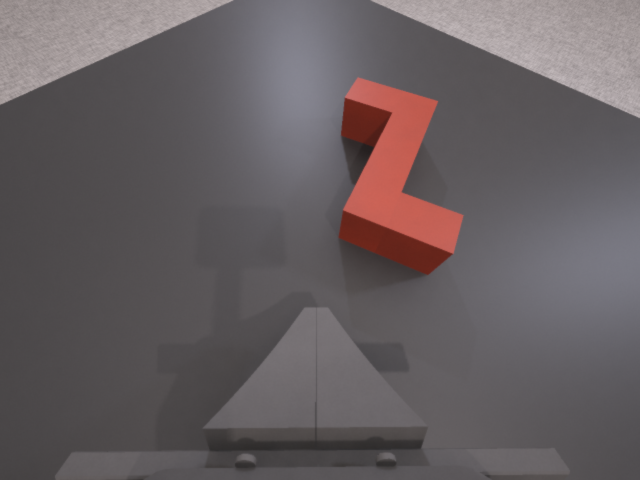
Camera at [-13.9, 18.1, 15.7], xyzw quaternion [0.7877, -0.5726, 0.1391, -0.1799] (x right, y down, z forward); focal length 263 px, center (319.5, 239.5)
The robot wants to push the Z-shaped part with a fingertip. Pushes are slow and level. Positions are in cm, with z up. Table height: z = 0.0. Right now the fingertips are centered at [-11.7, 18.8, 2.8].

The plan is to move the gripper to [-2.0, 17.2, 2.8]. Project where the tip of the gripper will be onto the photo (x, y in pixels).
[388, 172]

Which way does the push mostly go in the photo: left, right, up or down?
up

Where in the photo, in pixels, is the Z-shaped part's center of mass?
[389, 167]

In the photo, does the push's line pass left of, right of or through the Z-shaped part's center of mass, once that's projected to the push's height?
Through it

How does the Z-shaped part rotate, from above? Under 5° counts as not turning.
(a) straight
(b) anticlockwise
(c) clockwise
a

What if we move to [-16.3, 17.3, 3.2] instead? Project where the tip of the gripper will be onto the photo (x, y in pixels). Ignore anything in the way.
[315, 443]

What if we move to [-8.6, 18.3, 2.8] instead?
[343, 260]
